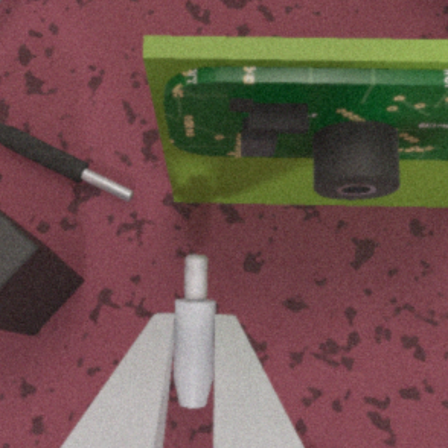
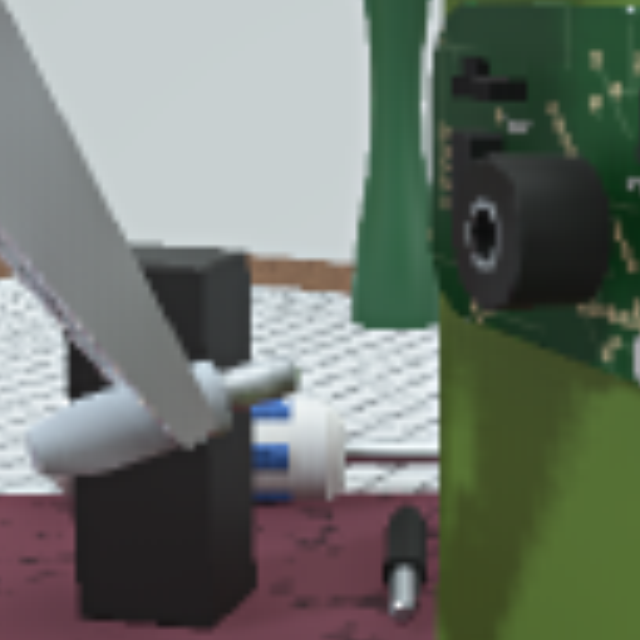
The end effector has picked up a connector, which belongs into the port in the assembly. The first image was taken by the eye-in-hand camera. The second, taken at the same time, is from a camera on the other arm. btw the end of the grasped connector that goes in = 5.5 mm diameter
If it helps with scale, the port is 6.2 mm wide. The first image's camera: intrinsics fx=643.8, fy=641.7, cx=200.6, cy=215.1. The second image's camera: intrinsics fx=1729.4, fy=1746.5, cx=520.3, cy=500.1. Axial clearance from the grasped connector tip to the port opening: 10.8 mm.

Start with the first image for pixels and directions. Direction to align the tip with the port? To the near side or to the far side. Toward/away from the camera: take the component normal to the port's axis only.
Near side
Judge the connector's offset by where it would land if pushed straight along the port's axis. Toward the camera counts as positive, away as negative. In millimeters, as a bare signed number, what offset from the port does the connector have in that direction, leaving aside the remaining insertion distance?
-18.7
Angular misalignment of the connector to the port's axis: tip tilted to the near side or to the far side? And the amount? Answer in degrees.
12° to the near side
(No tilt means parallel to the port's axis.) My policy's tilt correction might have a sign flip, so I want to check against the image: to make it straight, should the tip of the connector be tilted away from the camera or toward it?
The tip should be tilted away from the camera.
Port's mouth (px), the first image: (356, 189)
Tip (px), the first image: (196, 255)
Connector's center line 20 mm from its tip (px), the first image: (194, 338)
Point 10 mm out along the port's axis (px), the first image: (358, 236)
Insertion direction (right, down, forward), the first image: [0.02, -0.97, 0.23]
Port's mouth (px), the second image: (484, 234)
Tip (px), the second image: (294, 371)
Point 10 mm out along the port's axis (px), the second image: (405, 238)
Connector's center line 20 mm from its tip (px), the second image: (151, 416)
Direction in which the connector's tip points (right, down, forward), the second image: [0.87, -0.32, 0.39]
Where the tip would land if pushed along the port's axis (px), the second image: (368, 365)
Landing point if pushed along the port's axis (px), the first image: (197, 211)
